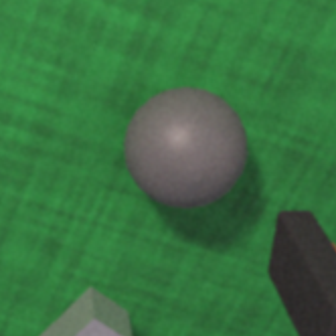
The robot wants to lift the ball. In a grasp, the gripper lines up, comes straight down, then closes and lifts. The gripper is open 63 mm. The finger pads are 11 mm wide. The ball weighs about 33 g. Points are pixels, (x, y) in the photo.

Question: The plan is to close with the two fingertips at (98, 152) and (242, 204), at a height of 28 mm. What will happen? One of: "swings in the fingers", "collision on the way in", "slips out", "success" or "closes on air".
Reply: success
